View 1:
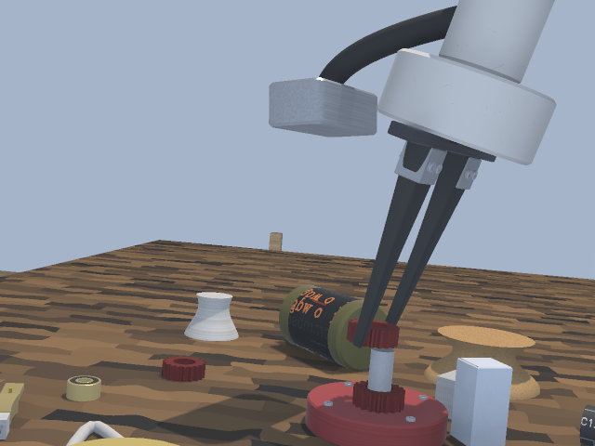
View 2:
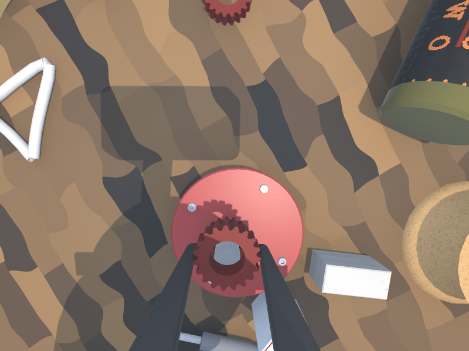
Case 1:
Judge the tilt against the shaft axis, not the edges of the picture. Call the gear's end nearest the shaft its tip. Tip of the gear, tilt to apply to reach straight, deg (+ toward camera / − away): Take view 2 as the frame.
-2°
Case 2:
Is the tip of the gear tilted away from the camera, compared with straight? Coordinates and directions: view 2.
No
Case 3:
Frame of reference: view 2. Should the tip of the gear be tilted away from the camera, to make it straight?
Yes
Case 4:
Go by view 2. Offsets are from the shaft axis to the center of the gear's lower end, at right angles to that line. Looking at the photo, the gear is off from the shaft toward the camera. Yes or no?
Yes
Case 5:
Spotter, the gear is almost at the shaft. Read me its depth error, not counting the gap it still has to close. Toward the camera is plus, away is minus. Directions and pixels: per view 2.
+7 mm
